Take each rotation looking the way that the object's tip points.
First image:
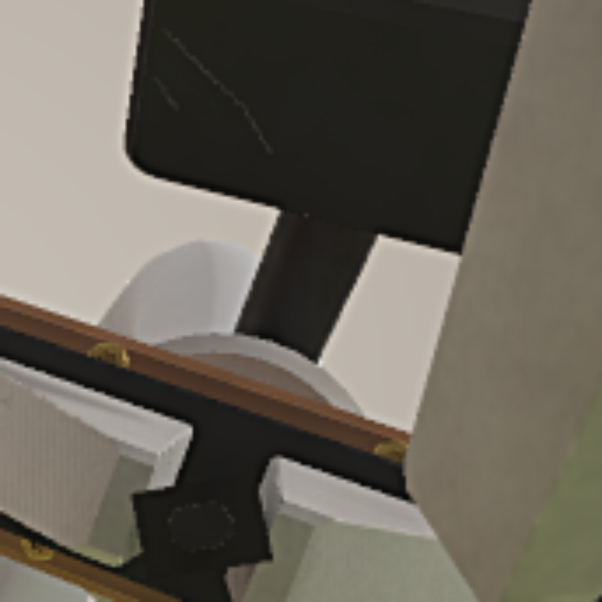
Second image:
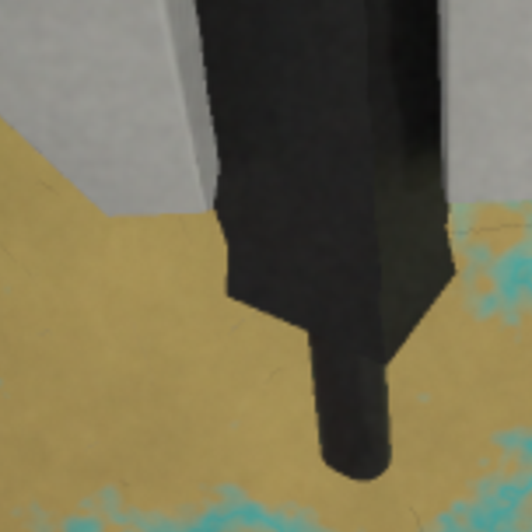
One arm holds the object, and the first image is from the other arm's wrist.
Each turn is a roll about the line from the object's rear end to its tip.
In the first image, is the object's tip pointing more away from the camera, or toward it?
Toward
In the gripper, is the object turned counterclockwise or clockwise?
Clockwise
